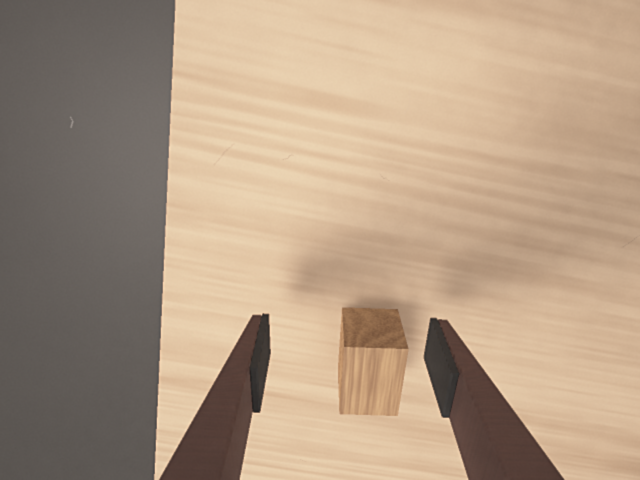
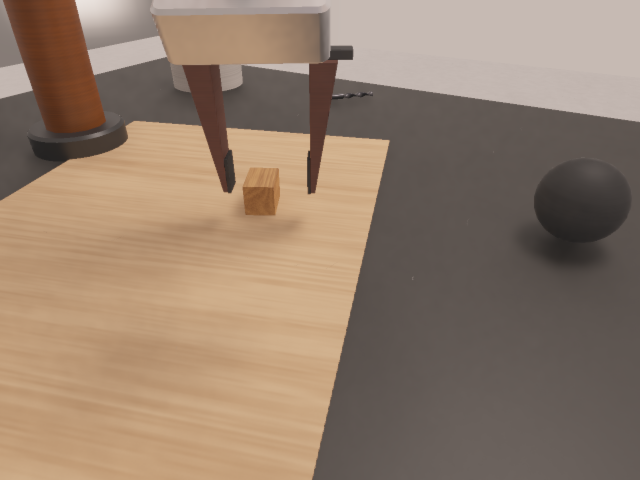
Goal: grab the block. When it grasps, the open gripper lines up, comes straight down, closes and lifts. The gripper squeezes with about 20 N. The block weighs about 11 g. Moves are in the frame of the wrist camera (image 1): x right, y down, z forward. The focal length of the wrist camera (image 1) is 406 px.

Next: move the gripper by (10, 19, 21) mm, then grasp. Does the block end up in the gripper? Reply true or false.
true

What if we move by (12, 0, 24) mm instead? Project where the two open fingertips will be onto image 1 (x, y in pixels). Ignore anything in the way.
(308, 319) and (441, 322)
